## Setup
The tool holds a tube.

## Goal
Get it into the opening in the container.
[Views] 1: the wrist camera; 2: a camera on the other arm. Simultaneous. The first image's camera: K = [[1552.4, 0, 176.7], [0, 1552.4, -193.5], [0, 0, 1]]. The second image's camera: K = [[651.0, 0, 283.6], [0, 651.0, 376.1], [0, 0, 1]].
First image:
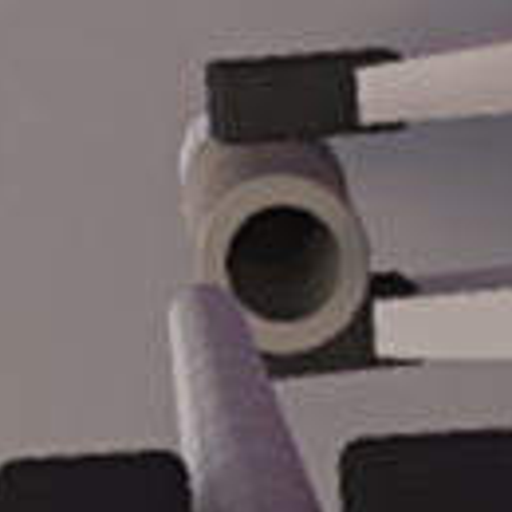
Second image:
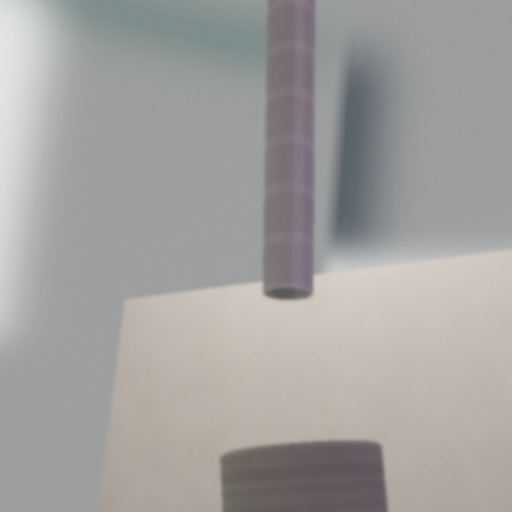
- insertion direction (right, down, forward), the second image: [0.07, 0.98, -0.19]
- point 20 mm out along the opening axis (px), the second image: (288, 281)

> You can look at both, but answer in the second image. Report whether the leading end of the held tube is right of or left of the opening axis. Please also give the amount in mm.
left, 0.2 mm
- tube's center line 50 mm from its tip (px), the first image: (241, 463)
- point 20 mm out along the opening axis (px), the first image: (297, 310)

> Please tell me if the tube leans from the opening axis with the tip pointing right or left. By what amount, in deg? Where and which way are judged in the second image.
left, 5°

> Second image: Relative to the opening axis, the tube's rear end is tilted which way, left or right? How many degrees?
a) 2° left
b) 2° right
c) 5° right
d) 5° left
c
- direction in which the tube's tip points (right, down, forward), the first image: [-0.02, 0.16, 0.99]
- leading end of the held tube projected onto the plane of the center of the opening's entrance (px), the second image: (299, 454)
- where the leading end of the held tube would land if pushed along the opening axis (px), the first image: (203, 270)
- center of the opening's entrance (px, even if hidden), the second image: (300, 448)
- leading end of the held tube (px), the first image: (206, 321)

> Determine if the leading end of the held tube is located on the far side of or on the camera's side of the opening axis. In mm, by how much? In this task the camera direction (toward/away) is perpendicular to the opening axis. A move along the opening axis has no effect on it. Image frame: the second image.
far side, 8.4 mm

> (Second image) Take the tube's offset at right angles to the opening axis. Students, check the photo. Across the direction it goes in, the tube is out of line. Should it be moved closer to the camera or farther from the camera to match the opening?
Closer

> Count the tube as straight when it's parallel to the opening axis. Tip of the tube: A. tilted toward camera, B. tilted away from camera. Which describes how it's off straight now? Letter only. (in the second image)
B
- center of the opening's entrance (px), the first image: (283, 263)
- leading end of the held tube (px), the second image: (288, 293)

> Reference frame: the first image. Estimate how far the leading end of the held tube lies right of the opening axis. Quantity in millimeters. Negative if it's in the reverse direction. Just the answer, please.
-8.4

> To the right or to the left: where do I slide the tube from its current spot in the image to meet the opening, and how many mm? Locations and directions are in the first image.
To the right, 8.4 mm
